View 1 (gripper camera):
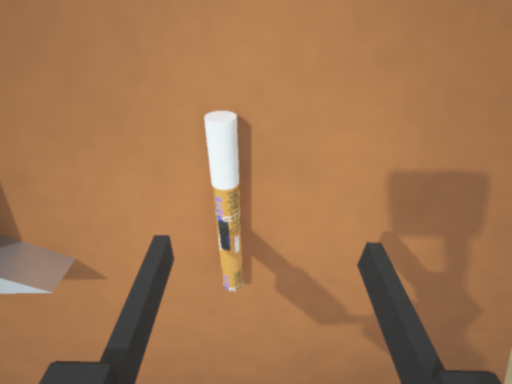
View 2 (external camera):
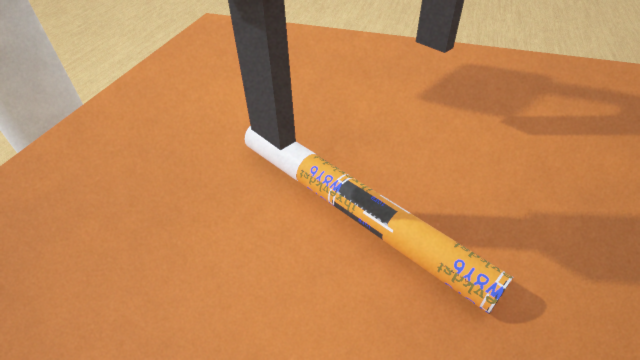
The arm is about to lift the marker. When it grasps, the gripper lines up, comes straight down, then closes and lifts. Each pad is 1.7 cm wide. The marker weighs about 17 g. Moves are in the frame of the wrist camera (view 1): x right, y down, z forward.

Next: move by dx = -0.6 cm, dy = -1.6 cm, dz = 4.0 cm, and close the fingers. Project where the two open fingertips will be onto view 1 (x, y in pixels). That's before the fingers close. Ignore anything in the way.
[182, 209] and [327, 215]

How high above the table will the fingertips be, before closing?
0.8 cm

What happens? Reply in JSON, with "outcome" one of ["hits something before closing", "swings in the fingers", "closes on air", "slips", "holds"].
{"outcome": "holds"}
